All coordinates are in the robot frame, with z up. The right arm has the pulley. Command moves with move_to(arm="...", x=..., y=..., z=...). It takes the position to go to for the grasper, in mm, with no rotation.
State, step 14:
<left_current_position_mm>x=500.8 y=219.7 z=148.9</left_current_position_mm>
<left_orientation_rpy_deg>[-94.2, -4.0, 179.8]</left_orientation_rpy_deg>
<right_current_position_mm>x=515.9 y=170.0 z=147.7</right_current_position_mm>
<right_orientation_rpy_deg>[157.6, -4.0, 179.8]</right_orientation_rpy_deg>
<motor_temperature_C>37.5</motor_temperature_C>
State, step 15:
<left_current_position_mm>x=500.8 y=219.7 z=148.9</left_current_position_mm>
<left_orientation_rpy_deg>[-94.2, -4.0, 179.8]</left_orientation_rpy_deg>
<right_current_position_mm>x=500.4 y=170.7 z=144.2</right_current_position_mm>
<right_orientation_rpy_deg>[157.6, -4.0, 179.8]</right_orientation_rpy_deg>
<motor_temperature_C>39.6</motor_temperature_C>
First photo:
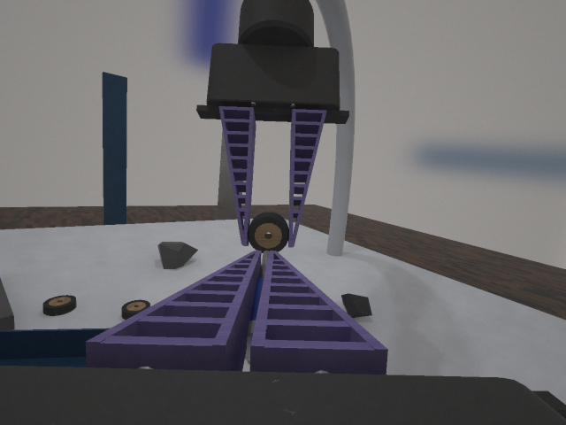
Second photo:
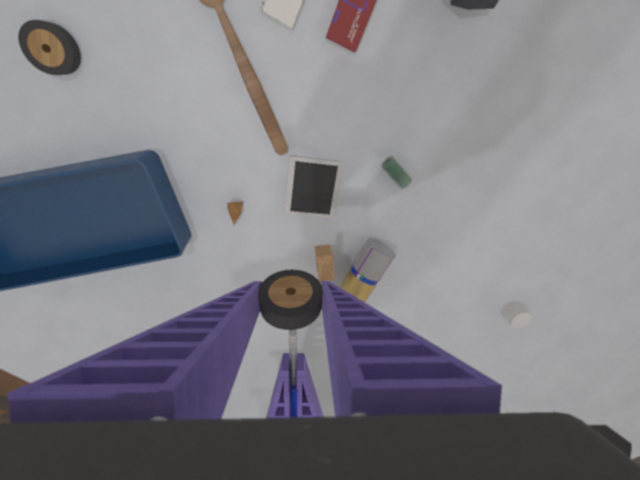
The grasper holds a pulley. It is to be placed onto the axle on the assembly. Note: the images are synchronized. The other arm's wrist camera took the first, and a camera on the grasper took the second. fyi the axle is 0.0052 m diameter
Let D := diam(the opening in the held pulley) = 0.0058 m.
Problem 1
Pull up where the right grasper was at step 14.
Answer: x=515.9 y=170.0 z=147.7
